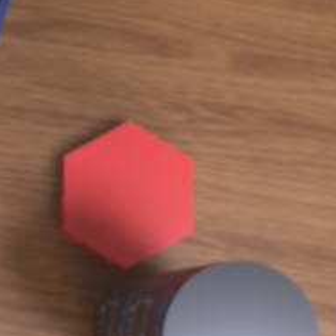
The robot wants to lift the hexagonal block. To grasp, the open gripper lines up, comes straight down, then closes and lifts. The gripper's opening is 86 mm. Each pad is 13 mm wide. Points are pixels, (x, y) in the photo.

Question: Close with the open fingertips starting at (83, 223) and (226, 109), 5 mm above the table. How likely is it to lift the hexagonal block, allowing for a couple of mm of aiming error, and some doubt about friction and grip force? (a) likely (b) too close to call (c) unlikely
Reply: c
